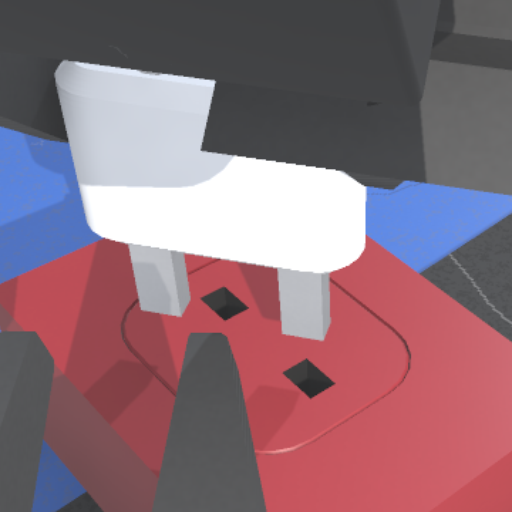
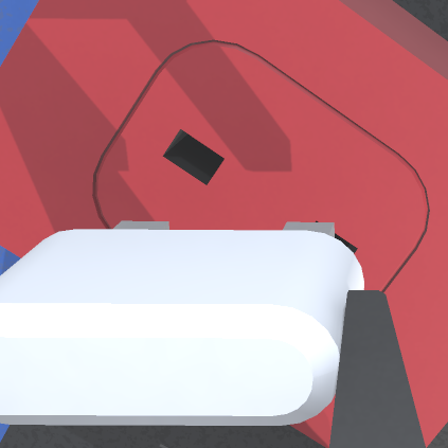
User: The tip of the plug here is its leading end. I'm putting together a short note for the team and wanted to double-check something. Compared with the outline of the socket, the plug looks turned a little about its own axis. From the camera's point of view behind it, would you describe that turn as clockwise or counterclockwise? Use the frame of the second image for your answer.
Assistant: Counterclockwise

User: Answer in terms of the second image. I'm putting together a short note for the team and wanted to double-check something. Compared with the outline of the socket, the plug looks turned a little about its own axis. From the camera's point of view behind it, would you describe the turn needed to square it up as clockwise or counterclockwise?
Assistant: Clockwise

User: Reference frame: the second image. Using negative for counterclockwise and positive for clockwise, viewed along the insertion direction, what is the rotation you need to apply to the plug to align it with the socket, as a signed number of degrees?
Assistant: +36°

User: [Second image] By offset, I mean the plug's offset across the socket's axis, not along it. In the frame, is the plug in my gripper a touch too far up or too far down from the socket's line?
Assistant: down

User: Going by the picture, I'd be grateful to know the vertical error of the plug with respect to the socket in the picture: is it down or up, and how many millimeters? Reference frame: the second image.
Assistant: Down, 2.6 mm

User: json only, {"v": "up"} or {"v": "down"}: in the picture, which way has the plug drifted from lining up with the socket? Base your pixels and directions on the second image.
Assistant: {"v": "down"}

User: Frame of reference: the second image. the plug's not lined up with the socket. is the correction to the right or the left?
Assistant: to the right

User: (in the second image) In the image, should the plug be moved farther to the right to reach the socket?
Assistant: Yes

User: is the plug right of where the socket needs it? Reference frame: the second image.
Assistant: no
